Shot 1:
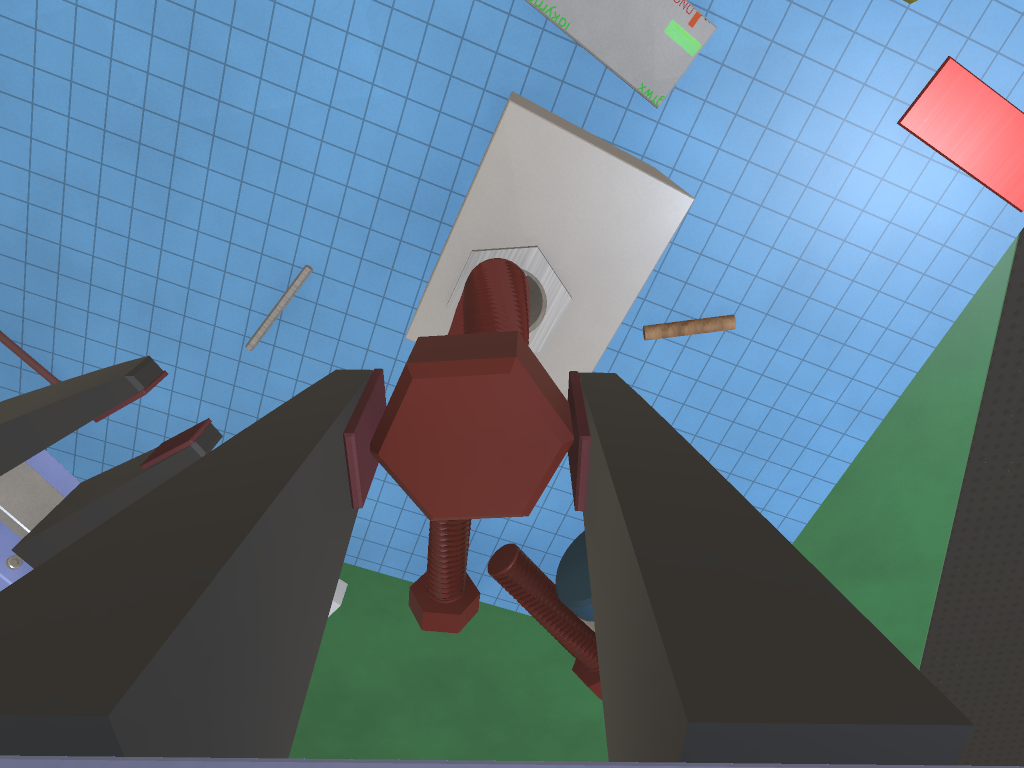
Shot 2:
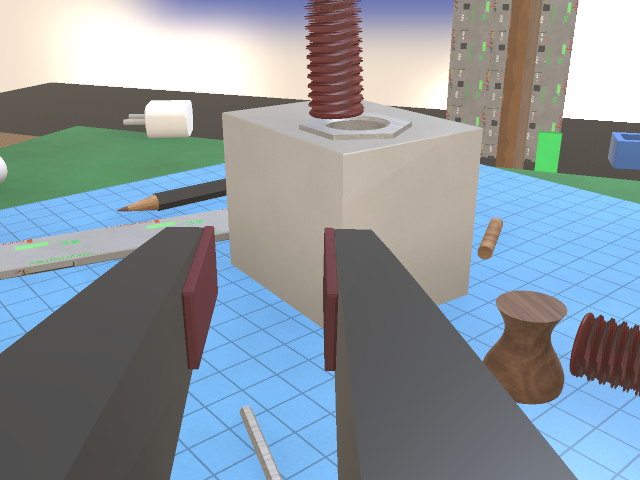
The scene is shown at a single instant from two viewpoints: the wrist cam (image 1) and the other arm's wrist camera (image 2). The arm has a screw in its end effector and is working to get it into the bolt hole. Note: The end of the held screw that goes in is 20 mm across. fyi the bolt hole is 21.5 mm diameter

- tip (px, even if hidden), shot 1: (497, 288)
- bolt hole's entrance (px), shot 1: (509, 303)
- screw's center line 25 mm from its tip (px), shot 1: (493, 313)
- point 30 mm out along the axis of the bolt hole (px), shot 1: (507, 339)
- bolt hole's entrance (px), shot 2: (355, 122)
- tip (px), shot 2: (336, 113)
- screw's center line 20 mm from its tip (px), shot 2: (334, 54)
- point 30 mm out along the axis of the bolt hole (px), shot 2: (357, 33)
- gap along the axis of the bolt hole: 3 mm
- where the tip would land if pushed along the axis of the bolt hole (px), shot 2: (336, 122)
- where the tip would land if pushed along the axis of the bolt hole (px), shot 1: (498, 285)

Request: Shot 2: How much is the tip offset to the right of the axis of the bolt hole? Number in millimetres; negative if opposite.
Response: -7

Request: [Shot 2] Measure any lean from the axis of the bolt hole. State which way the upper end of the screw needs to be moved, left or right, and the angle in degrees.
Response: Right, 2 degrees

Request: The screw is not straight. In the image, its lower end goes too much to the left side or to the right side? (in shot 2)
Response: right

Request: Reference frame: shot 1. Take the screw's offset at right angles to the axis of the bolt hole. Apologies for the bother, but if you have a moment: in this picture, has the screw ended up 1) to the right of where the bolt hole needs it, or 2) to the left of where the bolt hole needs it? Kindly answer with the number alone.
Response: 2
